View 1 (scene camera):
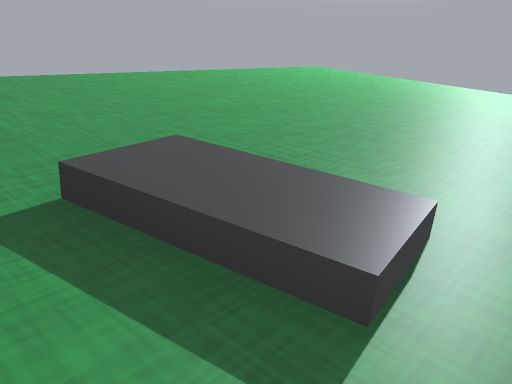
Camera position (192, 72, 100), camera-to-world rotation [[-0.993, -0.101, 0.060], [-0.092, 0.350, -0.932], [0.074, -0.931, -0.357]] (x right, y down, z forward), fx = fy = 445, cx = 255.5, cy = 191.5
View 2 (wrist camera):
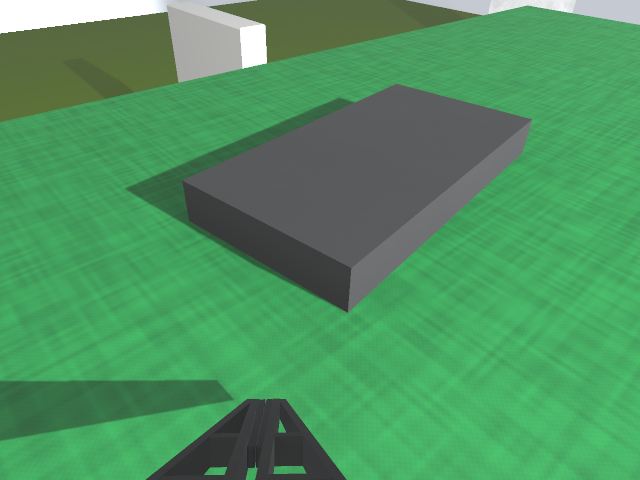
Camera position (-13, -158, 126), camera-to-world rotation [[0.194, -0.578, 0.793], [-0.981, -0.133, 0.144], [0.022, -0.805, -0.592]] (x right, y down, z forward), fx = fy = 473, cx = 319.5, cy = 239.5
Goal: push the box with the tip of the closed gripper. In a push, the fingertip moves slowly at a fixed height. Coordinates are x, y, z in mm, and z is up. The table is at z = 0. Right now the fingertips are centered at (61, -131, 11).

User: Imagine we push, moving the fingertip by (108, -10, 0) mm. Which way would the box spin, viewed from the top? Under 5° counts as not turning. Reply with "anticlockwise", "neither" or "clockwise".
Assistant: neither

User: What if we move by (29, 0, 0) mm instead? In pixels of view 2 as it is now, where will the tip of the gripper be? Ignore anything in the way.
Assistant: (291, 329)

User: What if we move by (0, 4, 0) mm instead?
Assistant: (250, 404)

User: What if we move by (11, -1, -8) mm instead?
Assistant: (281, 391)
